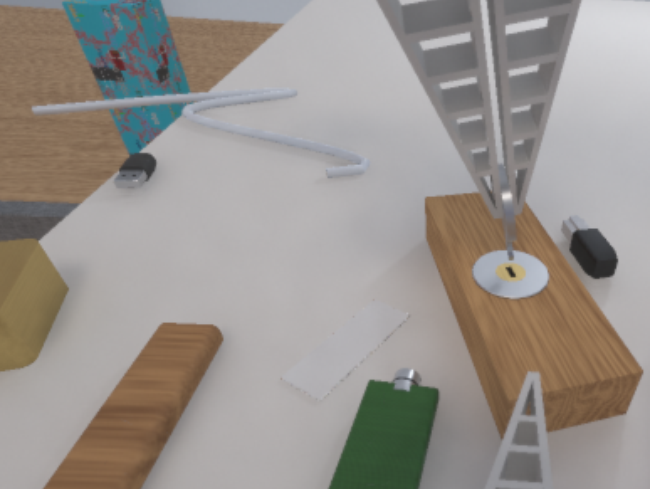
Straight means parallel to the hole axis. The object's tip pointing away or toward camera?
away
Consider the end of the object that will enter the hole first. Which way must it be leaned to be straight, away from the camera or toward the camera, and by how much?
Toward the camera, 16.6°
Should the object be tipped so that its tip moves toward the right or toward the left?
Its tip should move toward the left.
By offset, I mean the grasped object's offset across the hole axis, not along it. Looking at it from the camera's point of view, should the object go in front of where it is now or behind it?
front
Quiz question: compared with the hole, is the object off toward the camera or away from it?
Away from it
